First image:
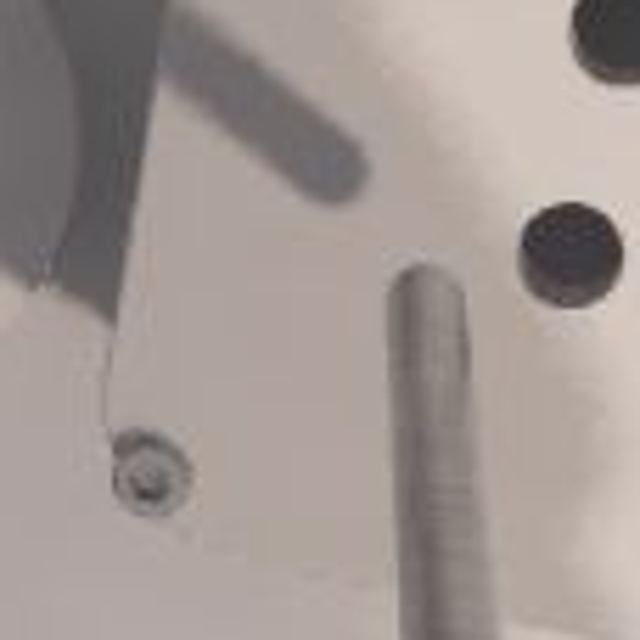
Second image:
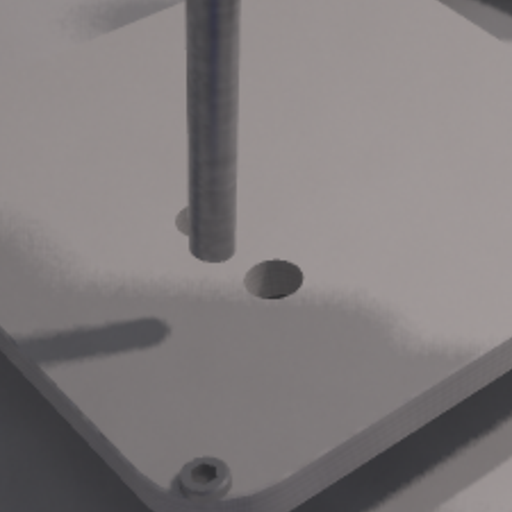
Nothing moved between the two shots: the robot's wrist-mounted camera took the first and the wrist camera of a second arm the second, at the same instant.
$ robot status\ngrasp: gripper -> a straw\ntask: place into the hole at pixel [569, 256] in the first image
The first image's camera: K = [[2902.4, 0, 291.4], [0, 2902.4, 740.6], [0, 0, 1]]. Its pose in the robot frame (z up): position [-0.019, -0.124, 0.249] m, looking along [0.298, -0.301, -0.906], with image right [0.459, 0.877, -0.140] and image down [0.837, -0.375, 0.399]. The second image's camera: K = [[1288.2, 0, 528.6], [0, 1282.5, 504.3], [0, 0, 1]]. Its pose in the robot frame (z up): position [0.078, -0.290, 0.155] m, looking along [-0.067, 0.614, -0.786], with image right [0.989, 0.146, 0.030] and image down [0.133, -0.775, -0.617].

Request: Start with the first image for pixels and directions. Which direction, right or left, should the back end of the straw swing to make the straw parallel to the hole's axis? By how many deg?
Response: left, 7°
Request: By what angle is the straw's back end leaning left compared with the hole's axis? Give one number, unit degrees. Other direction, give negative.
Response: -7
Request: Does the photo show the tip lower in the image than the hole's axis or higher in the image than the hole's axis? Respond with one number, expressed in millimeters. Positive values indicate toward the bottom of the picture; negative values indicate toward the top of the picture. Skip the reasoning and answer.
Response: 1
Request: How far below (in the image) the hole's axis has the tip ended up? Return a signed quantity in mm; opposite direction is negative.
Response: 1
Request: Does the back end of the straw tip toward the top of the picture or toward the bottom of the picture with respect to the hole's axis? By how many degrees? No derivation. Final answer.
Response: down, 6°
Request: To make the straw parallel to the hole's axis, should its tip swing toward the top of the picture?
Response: no
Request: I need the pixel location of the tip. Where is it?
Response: (424, 302)
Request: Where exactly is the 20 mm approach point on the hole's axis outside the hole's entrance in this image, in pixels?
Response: (554, 326)
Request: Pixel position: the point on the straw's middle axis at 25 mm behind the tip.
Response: (435, 440)
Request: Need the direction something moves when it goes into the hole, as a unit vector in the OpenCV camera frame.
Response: [0.14, -0.40, 0.91]
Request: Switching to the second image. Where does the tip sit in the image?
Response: (212, 248)
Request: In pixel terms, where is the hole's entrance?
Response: (273, 279)
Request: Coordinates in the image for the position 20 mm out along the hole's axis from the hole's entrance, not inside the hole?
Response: (254, 163)
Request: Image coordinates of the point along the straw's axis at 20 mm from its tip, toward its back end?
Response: (212, 115)
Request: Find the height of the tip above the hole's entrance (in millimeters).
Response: 13 mm
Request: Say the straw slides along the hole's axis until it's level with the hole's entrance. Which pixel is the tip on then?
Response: (227, 319)
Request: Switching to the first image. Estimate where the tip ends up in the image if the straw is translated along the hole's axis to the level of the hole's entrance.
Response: (440, 259)
